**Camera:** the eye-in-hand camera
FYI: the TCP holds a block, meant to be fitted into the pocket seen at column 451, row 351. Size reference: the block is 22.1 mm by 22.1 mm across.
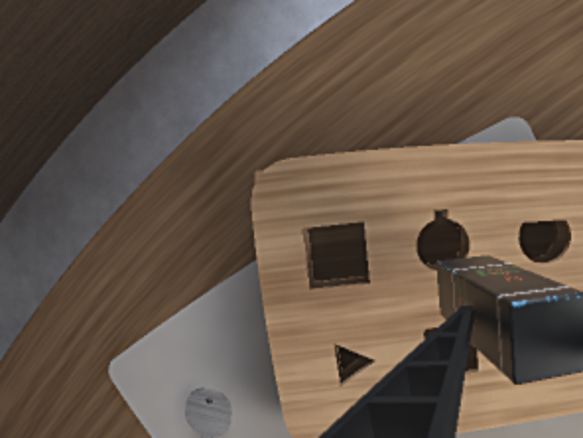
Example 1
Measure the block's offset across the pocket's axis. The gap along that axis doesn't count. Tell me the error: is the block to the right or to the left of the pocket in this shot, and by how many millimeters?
To the right, 1 millimeter
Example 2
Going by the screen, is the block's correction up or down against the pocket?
The correction is down on the screen.
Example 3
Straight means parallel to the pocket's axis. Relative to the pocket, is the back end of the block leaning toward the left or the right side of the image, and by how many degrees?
Toward the right side, 5.7 degrees
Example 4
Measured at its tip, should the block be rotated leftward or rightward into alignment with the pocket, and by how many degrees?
Rightward, 5.7°
